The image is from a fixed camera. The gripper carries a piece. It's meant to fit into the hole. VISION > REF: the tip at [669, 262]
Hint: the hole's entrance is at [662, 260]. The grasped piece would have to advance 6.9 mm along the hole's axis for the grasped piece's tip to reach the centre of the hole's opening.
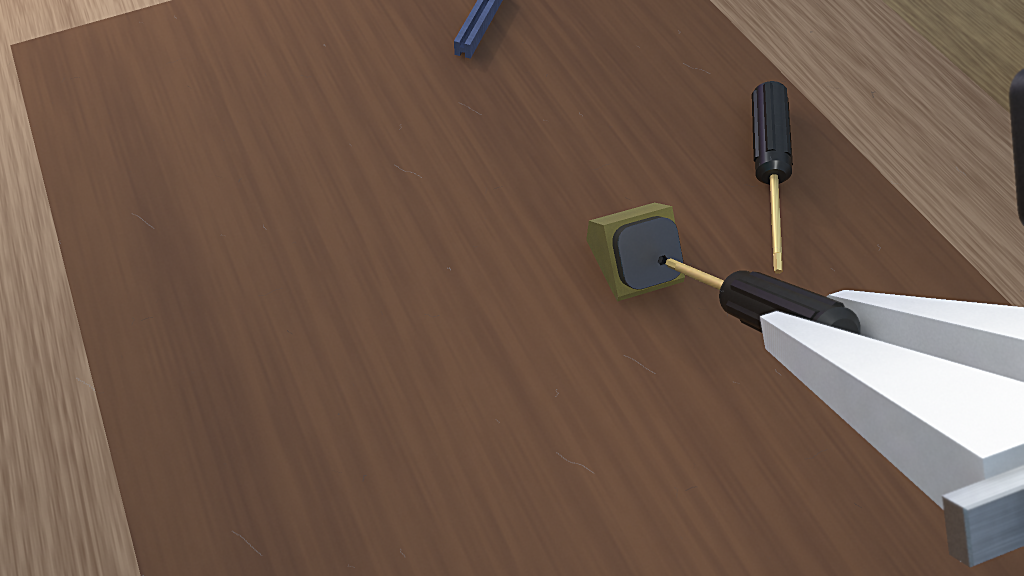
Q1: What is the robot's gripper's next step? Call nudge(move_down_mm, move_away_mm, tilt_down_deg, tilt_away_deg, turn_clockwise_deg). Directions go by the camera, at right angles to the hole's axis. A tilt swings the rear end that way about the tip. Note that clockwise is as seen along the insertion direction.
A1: nudge(0.1, 0.0, -2, -1, 0)
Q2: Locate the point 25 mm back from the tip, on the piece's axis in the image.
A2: [694, 273]
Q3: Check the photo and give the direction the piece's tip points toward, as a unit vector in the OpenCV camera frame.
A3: [-0.25, -0.22, 0.94]
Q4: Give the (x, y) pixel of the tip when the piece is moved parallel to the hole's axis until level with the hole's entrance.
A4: [662, 260]
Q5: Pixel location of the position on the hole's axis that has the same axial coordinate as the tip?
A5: [669, 262]
